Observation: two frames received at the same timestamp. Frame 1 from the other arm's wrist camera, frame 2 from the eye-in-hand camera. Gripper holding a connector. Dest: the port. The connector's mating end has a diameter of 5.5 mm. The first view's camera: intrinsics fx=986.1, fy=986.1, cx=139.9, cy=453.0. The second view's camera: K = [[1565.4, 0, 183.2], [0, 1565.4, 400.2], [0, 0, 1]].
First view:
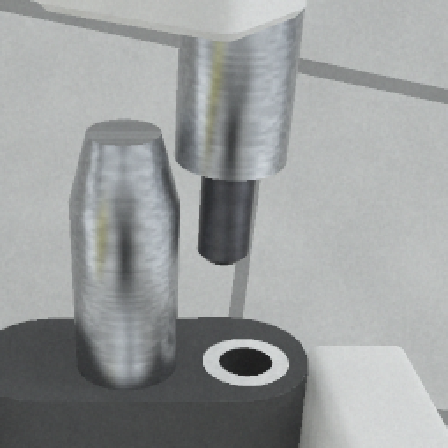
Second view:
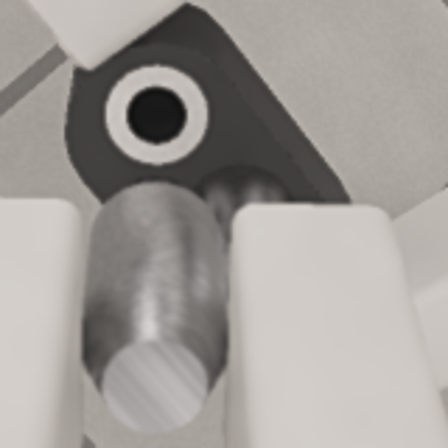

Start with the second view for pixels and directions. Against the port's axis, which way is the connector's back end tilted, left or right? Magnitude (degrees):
0.4 degrees right
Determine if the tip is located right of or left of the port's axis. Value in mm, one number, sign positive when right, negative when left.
0
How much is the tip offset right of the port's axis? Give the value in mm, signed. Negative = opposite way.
0
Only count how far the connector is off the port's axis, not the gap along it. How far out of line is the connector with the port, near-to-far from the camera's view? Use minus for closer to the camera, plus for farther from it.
+4 mm
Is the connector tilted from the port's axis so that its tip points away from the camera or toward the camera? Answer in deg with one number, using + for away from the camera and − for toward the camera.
2.1
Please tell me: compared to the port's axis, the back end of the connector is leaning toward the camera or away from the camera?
toward
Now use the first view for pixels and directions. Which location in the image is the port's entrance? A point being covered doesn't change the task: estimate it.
x=245, y=362
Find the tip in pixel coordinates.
x=222, y=256
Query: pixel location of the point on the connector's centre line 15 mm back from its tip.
x=233, y=117
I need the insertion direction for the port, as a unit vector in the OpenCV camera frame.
[0.00, 0.79, 0.61]
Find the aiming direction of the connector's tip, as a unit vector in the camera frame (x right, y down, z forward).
[-0.02, 0.77, 0.63]
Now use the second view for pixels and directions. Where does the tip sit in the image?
x=155, y=200
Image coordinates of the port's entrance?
x=156, y=115
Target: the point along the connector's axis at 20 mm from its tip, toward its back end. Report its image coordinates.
x=155, y=288
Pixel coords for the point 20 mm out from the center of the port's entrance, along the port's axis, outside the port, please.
x=154, y=195
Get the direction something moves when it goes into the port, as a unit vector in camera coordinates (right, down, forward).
[-0.01, -0.50, 0.87]
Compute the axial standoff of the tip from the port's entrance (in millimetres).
12
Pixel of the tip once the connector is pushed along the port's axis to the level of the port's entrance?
x=156, y=153
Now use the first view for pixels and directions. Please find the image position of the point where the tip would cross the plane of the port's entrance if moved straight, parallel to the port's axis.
x=217, y=351
